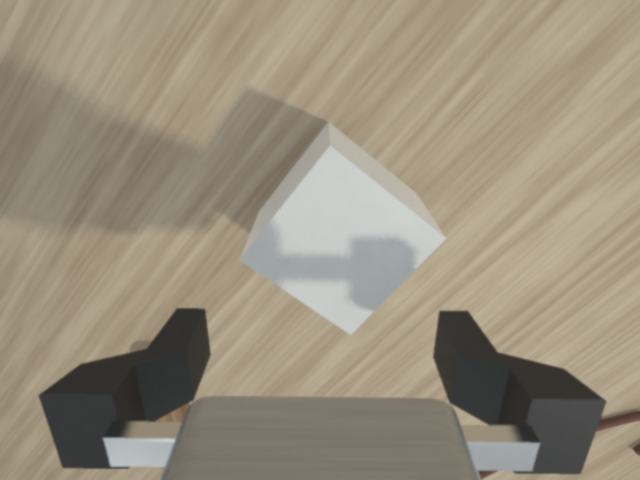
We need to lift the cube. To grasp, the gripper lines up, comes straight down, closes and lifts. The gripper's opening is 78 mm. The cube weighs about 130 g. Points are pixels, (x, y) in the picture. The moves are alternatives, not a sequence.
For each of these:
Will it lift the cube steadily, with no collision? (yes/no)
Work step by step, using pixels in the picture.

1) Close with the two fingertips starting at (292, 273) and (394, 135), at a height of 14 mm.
Way in: clear.
The fingers overlap it by 39 mm from their tips.
Width at the pads: 54 mm
Once gripped, the pads press on it head-on.
Weight: about 130 g
Center of mass: (339, 222), 1 mm horizontally from the middle of where it's gripped
The pads can hold that.
Answer: yes

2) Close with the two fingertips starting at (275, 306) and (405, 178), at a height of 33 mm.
Way in: clear.
The fingers overlap it by 20 mm from their tips.
Width at the pads: 52 mm
Once gripped, the pads press on it head-on.
Weight: about 130 g
Center of mass: (339, 222), 4 mm horizontally from the middle of where it's gripped
The pads can hold that.
Answer: yes

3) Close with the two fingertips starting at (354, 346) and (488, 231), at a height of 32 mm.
Way in: clear.
Between the pads: nothing. They close 7 mm to the side of it.
Answer: no

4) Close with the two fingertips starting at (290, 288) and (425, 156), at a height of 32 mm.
Way in: clear.
The fingers overlap it by 21 mm from their tips.
Width at the pads: 54 mm
Once gripped, the pads press on it head-on.
Weight: about 130 g
Center of mass: (339, 222), 4 mm horizontally from the middle of where it's gripped
The pads can hold that.
Answer: yes

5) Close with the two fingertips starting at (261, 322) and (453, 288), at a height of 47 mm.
Way in: clear.
The fingers overlap it by 6 mm from their tips.
They meet a corner or a slope.
That's too steep for friction to hold.
Answer: no

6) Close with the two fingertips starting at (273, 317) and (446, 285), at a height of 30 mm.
Way in: clear.
The fingers overlap it by 23 mm from their tips.
They meet a corner or a slope.
That's too steep for friction to hold.
Answer: no
